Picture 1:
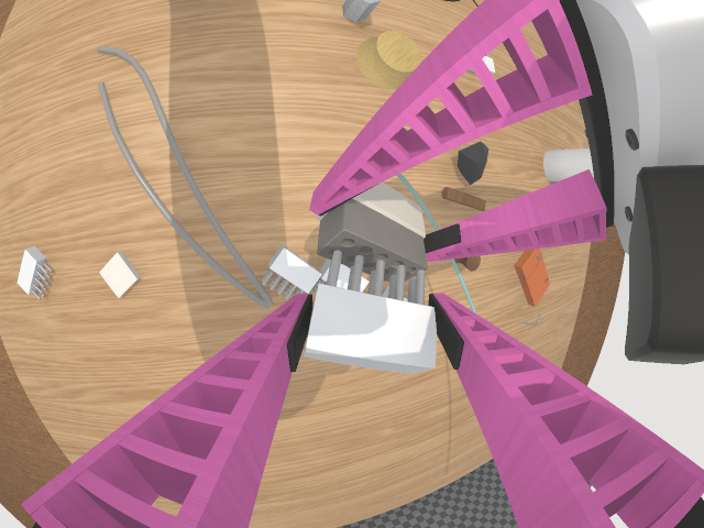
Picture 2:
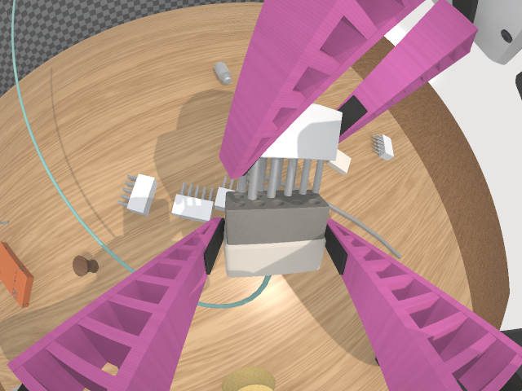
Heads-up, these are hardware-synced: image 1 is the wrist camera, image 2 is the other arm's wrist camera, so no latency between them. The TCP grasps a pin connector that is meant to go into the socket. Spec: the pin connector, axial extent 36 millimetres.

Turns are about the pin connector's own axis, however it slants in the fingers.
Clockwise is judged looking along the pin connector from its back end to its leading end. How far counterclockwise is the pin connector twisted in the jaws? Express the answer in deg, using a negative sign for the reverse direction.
-13

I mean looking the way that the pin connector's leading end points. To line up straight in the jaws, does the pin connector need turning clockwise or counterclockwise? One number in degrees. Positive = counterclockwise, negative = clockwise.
13

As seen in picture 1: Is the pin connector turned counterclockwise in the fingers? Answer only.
No
